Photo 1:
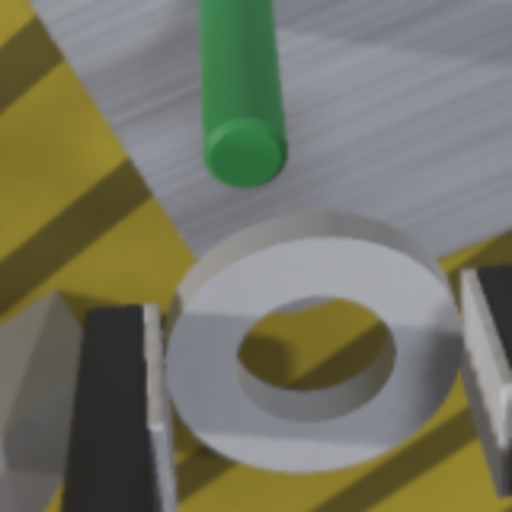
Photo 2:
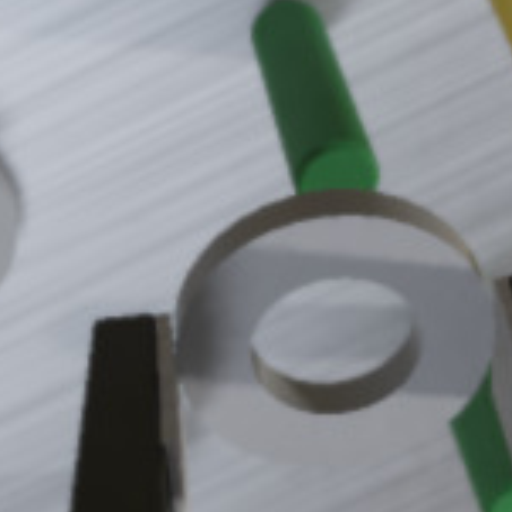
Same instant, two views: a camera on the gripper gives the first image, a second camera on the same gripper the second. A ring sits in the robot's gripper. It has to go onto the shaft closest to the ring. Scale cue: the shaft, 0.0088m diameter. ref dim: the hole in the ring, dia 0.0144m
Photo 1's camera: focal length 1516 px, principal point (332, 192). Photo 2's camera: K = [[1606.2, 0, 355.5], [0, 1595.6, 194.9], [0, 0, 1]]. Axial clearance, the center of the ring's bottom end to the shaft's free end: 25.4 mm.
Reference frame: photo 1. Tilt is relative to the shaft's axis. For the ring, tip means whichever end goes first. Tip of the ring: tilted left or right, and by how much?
Left by 3°
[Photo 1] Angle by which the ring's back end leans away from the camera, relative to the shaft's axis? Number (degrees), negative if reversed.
-2
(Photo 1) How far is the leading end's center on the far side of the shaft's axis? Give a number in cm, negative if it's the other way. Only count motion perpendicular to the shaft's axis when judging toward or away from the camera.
0.21
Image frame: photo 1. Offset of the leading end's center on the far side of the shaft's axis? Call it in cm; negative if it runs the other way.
0.21
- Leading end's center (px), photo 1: (310, 330)
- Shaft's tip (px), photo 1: (246, 158)
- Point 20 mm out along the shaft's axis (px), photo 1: (253, 280)
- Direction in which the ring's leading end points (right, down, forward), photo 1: [-0.13, -0.55, 0.83]
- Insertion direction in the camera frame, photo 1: [-0.08, -0.58, 0.81]
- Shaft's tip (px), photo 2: (338, 182)
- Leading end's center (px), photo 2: (331, 317)
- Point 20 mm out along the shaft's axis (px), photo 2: (375, 294)
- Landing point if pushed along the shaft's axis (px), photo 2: (288, 170)
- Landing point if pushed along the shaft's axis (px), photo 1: (293, 171)
